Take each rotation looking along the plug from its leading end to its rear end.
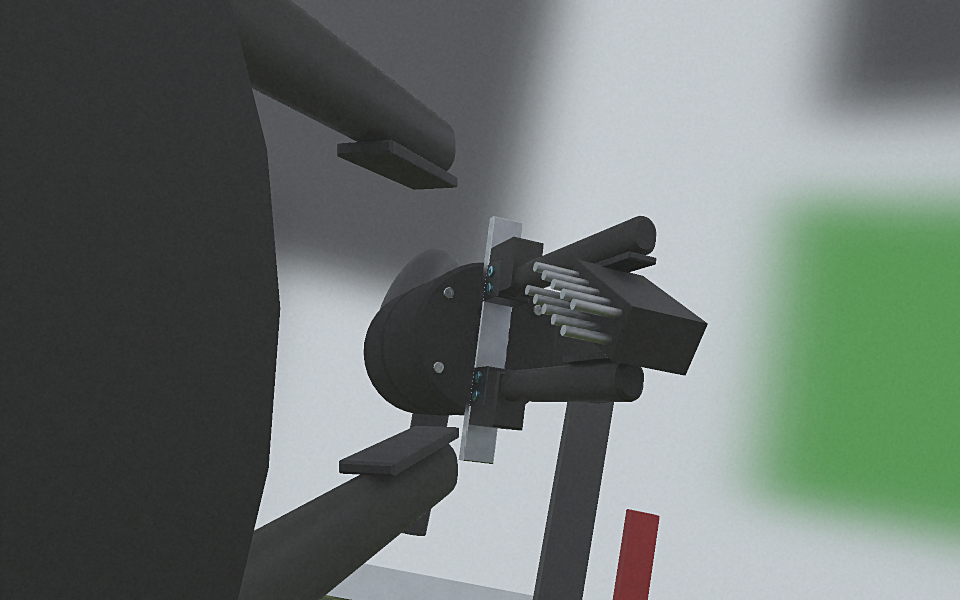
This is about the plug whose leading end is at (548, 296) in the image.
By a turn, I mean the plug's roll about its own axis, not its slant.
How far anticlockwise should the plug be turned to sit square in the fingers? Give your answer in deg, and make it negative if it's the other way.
29.1

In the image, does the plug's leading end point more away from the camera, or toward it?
toward

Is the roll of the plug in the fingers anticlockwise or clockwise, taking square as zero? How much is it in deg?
clockwise, 29.1°
